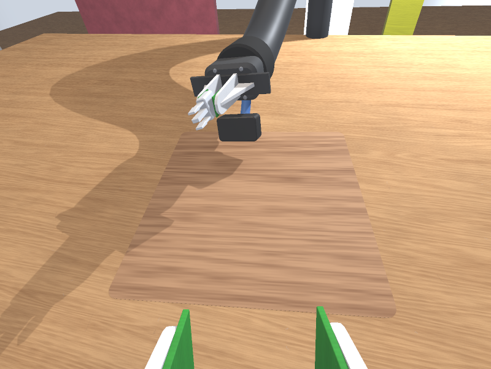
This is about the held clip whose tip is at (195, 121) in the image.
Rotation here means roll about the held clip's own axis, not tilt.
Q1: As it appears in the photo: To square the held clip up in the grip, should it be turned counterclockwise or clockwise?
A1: Clockwise

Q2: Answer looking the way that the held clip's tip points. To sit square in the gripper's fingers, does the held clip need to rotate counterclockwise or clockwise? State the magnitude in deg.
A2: Counterclockwise, 13.0°
